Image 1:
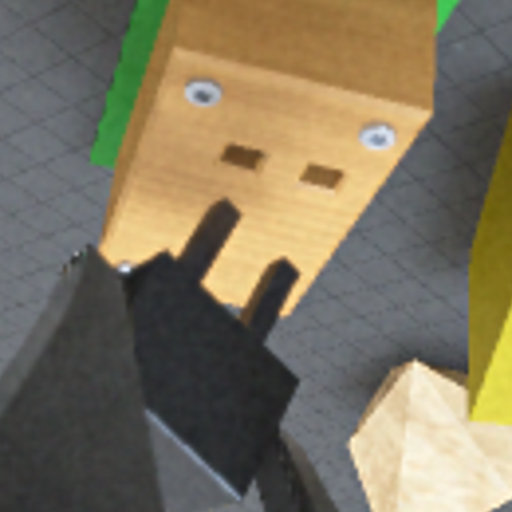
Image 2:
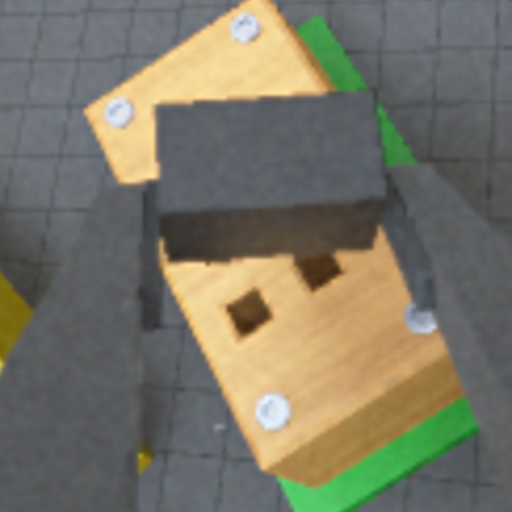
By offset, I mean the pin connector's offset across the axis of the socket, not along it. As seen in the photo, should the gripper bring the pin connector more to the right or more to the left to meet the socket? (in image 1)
It should bring it more to the right.

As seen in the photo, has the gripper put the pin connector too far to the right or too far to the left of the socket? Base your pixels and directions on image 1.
It has put it too far to the left.

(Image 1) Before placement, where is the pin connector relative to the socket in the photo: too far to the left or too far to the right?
It's too far to the left.

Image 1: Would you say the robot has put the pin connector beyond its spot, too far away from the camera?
Yes

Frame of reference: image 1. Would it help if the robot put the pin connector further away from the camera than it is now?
No

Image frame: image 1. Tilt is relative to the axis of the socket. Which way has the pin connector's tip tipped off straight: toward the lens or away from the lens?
Away from the lens, by 14°.

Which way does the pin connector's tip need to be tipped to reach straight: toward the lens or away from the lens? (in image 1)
Toward the lens, by 14°.

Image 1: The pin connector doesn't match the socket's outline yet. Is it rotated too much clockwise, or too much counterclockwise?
It's rotated too much clockwise.

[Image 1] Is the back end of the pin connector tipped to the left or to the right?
left
